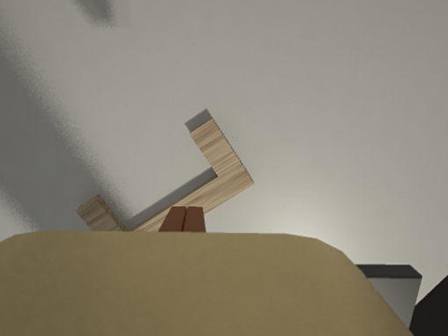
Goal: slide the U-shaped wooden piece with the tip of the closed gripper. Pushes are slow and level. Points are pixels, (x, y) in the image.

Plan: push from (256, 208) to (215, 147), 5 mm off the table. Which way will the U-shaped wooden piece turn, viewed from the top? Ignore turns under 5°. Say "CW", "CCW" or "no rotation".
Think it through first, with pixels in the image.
In the image, it goes mostly up.
The center of mass is at (170, 203).
The push's line passes right of the center of mass.
Pushing up, right of the center of mass, turns it counterclockwise.
Answer: CCW
